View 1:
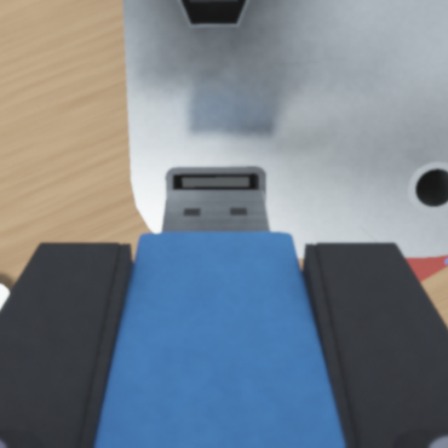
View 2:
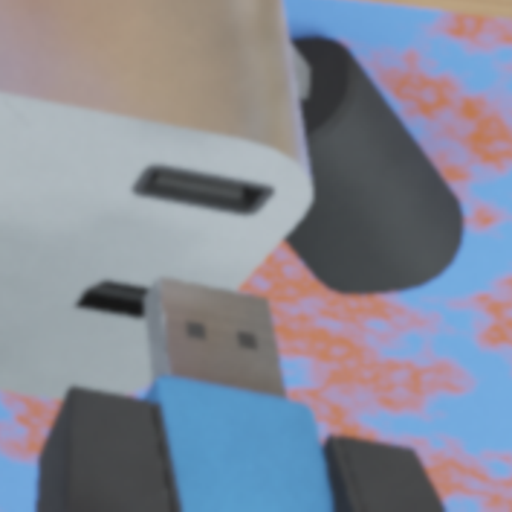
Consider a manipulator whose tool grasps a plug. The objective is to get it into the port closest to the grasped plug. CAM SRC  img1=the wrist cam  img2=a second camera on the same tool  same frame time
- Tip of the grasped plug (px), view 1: (215, 205)
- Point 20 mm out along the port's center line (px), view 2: (219, 374)
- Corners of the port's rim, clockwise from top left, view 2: (155, 168), (266, 189), (248, 211), (139, 190)
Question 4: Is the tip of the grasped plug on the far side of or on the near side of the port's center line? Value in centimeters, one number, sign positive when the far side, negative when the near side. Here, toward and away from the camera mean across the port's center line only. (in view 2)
0.16
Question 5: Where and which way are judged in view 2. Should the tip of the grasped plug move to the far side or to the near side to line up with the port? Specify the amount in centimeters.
0.16 cm to the near side
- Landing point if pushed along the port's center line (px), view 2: (196, 198)
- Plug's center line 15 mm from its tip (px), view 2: (226, 436)
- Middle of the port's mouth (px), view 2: (202, 190)
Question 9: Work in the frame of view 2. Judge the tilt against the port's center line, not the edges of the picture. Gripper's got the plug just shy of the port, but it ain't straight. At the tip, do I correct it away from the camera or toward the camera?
Toward
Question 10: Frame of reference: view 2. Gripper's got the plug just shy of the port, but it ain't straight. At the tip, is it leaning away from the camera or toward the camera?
Away
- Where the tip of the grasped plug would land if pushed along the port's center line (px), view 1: (215, 178)
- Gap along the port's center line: 1.13 cm
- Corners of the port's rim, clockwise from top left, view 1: (172, 174), (258, 173), (258, 205), (173, 206)
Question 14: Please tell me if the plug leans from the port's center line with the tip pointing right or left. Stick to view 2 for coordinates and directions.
Left
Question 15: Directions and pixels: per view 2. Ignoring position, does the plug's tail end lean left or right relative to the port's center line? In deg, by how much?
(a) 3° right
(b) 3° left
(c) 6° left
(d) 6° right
a
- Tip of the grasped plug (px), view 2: (205, 297)
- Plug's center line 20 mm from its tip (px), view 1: (216, 308)
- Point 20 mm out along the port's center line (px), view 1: (215, 247)
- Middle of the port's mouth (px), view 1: (215, 189)
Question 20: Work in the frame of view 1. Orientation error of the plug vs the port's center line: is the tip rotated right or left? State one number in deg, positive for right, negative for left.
-1
